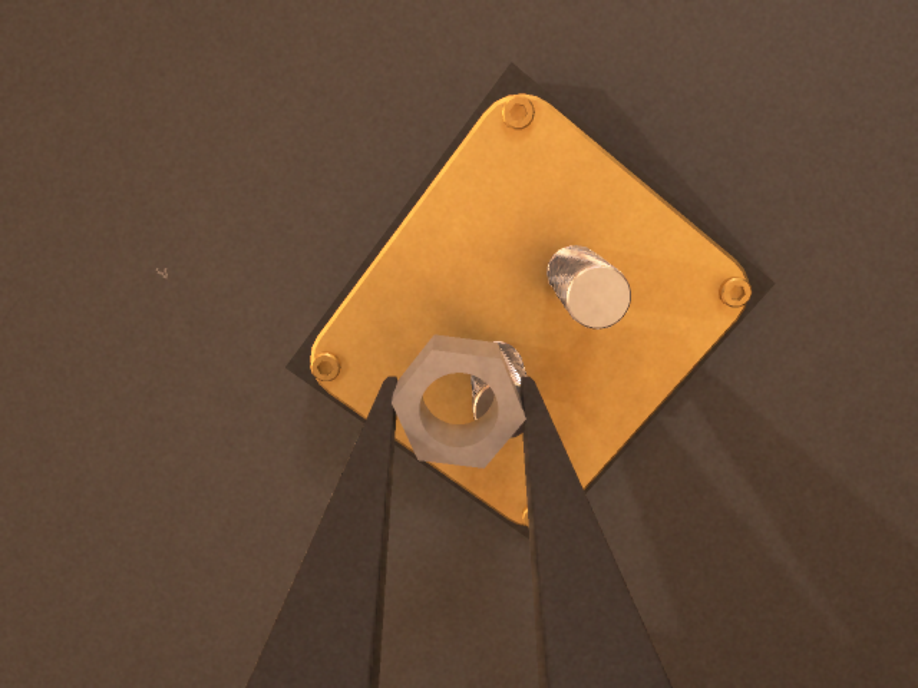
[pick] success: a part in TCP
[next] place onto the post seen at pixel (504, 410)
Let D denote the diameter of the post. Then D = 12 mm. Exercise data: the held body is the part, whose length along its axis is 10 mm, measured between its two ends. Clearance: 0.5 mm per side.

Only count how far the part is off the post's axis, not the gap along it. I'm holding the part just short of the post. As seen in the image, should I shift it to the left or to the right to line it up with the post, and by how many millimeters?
To the right, 7.9 mm
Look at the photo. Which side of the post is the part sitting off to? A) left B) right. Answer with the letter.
A
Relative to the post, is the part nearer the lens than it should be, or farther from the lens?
Nearer
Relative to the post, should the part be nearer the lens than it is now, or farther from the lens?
Farther
